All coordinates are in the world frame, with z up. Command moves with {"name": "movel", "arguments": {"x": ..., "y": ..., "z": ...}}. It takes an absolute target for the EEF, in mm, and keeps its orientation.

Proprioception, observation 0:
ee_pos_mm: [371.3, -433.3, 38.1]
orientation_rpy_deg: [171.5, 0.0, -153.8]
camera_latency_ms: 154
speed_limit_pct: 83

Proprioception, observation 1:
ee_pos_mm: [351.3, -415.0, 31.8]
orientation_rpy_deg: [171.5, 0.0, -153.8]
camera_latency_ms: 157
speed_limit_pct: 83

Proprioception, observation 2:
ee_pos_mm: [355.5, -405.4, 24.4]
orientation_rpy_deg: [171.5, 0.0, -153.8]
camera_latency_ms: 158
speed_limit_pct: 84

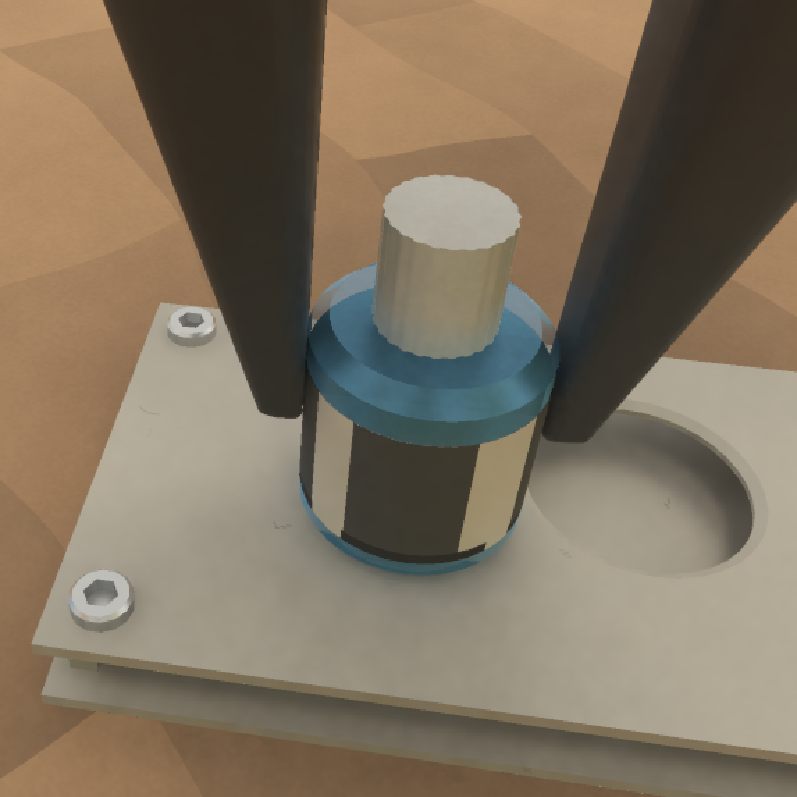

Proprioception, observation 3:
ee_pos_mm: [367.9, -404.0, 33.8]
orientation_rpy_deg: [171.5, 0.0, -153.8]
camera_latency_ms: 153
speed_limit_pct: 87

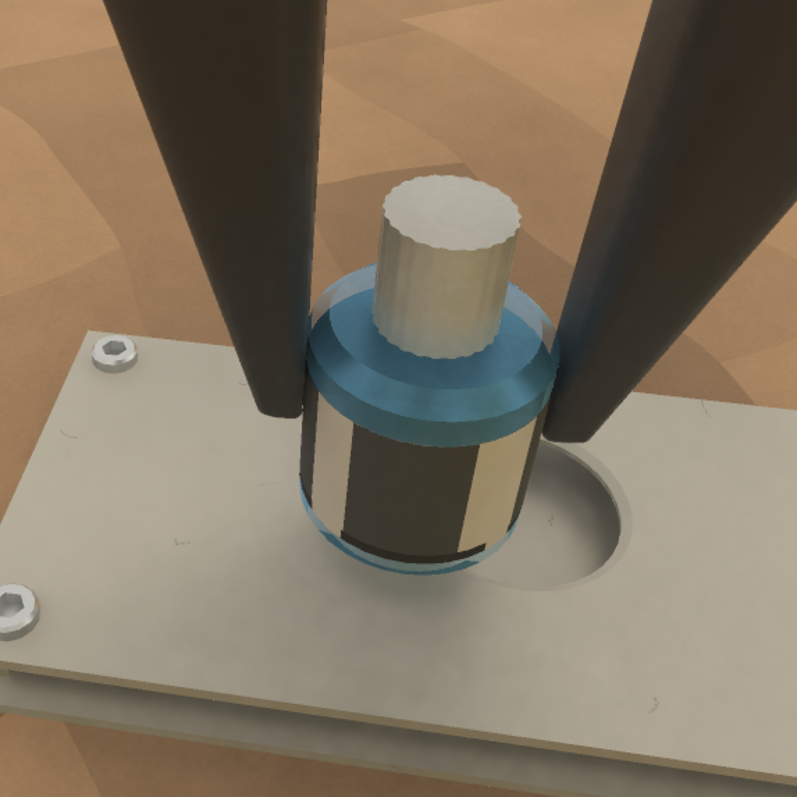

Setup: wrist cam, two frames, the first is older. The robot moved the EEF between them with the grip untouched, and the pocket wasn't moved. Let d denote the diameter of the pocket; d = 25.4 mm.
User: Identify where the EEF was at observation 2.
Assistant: [355.5, -405.4, 24.4]
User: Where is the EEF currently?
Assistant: [367.9, -404.0, 33.8]
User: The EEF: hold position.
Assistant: {"name": "movel", "arguments": {"x": 367.9, "y": -404.0, "z": 33.8}}
